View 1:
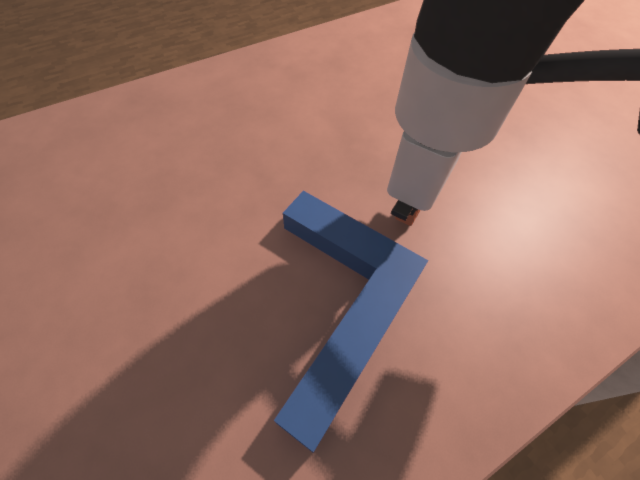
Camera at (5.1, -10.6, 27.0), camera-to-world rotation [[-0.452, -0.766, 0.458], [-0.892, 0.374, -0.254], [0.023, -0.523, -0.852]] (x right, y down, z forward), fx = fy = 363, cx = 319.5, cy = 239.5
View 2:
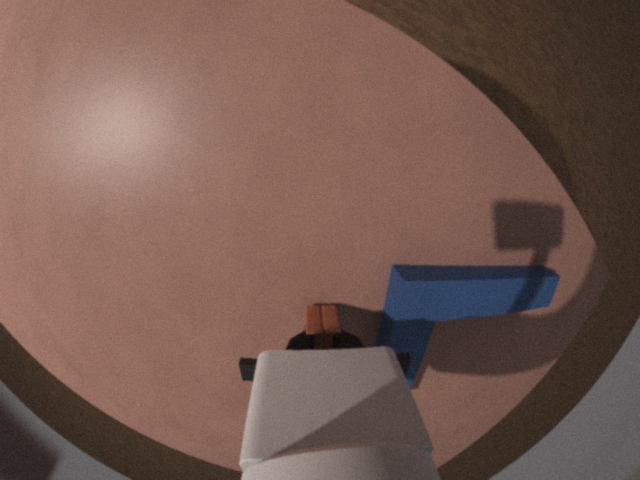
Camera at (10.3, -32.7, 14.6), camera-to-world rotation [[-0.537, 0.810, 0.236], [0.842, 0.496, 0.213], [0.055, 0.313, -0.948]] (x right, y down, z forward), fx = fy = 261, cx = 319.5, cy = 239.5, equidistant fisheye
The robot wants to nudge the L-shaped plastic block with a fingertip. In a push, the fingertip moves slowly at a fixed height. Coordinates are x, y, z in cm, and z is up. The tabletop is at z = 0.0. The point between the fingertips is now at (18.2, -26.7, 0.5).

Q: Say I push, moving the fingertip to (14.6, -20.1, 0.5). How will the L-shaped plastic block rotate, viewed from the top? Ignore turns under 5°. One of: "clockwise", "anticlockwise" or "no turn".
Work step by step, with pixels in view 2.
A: The push goes from (320, 315) to (426, 313).
In view 2, it goes mostly right.
The center of mass is at (455, 317). Projected to the push's height, it's at (451, 312).
The push's line passes through the center of mass.
Pushing right, through the center of mass, slides it with almost no turn.
Answer: no turn

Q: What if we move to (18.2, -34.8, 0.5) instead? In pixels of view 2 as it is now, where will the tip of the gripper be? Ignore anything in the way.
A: (208, 254)
